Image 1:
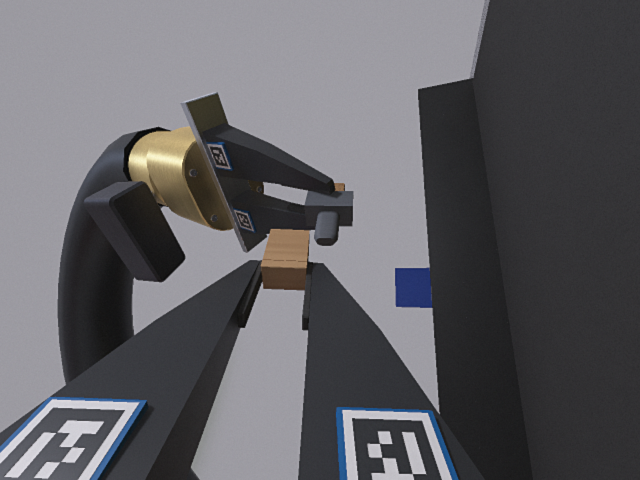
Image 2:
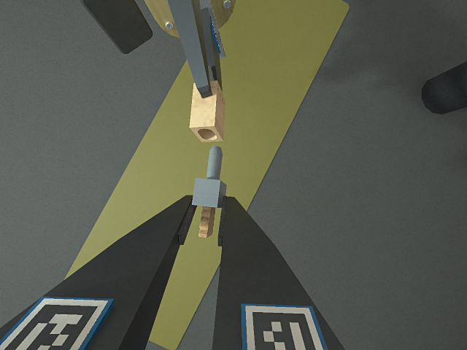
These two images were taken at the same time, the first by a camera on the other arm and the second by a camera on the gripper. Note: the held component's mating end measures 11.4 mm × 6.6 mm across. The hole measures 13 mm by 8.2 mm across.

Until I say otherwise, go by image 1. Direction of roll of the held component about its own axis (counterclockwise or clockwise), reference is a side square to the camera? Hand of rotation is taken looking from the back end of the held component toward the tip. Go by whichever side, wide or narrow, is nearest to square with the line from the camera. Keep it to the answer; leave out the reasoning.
clockwise

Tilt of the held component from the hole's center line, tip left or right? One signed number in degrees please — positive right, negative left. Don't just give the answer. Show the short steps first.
Tip at (325, 241)
30 mm back along its center line: (330, 204)
If it were straight, that would be at (325, 208)
The difference has a component of 4.4 px right
At about 1.85 px/mm, that's 4.4 / 1.85 = 2.4 mm
Its back end leans asin(2.4 / 30) = 5° that way, so its tip points left
Answer: -5

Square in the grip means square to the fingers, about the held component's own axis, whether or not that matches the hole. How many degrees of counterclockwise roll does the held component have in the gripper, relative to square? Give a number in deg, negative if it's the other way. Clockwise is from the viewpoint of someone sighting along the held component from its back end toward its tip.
6
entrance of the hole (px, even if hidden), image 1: (290, 240)
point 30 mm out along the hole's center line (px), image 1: (296, 207)
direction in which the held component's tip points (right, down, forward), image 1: [-0.10, 0.66, -0.74]
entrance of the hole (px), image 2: (207, 134)
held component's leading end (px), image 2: (216, 148)
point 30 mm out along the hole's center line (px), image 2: (203, 193)
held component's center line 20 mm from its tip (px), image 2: (212, 182)
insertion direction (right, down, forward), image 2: [0.04, -0.97, 0.24]
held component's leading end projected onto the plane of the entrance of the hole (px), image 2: (217, 146)
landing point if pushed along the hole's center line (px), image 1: (325, 243)

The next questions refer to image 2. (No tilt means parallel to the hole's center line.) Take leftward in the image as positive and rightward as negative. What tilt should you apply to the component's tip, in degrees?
3°

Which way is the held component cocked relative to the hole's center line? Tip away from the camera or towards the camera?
towards

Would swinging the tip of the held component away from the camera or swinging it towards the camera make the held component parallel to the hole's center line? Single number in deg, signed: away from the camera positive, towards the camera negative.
6
